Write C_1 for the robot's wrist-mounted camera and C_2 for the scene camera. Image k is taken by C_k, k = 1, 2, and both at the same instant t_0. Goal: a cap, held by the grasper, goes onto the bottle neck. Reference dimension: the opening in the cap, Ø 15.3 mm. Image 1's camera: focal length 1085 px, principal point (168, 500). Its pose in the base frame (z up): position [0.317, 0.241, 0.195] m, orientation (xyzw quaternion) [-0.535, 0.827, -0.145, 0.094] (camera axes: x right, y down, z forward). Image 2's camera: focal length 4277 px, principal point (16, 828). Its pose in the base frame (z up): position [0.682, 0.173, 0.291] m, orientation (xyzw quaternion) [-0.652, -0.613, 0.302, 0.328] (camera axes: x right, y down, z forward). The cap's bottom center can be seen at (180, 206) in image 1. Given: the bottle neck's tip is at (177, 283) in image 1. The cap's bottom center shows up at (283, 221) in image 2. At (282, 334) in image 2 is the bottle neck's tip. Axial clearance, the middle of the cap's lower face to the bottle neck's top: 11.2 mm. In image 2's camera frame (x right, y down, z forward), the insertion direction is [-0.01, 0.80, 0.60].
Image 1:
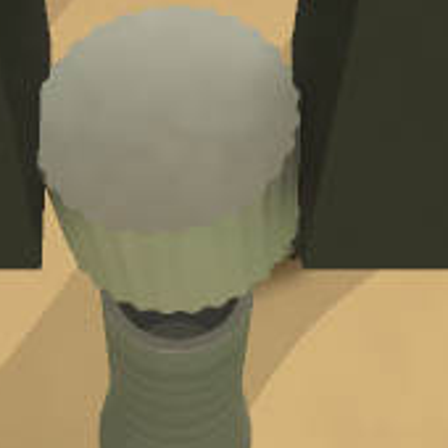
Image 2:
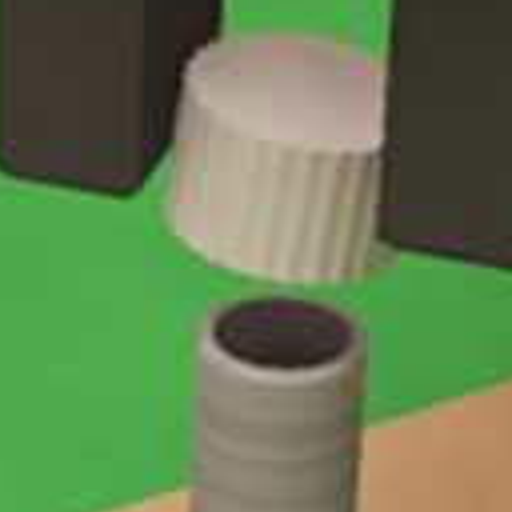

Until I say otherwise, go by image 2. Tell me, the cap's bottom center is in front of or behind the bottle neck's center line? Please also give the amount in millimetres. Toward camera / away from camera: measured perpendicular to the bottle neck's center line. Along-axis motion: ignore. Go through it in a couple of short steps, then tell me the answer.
Image 2: bottom at (283, 221), bottle neck at (282, 334)
Image 1: bottom at (180, 206), bottle neck at (177, 283)
Let g be the gap along the axis, d the offset away from image 2's camera, and s the offset to the right in image 2
s ≈ -0.4 mm
In image 2 it looks 9.4 mm out along the axis: 0.86 g + 0.51 d = 9.4
In image 1 it looks 6.4 mm out along the axis: 0.52 g - 0.82 d - 0.25 s = 6.4
Solving: g = 11.3 mm, d = -0.5 mm
Answer: 0.5 mm in front

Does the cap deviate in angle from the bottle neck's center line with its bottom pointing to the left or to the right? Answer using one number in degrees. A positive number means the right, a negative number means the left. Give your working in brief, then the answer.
Bottom at (283, 221)
10 mm back along its center line: (304, 115)
If it were straight, that would be at (289, 114)
The difference has a component of 14.8 px to the right
At about 12.16 px/mm, that's 14.8 / 12.16 = 1.2 mm
Its back end leans asin(1.2 / 10) = 7° that way, so its bottom points to the left
Answer: -7

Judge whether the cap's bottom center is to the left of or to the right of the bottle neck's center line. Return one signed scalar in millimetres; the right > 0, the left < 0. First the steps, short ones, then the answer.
Bottom at (283, 221), bottle neck at (282, 334)
Gap along the axis ≈ 11.2 mm
Pushed straight on, it lands at (277, 338)
Its miss has a component of 4.6 px to the left
Scale that way ≈ 11.73 px/mm
Offset = 4.6 / 11.73 = 0.4 mm
Answer: -0.4
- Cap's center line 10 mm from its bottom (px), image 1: (167, 134)
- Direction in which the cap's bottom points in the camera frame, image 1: [0.11, 0.30, 0.95]
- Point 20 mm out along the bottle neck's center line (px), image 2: (293, 124)
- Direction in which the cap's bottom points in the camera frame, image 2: [-0.13, 0.79, 0.60]
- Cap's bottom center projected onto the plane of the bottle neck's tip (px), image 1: (179, 276)
